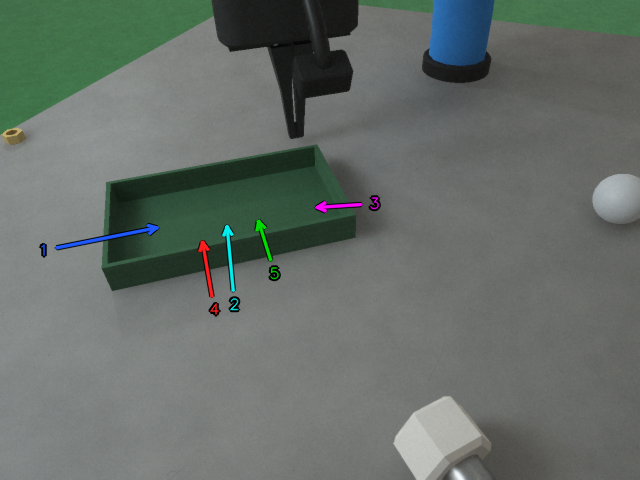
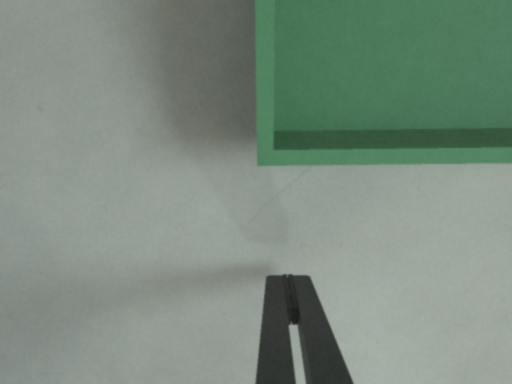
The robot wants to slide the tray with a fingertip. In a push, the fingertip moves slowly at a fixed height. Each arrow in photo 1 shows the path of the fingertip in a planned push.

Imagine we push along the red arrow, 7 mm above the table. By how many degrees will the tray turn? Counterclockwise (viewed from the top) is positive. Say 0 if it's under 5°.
-7
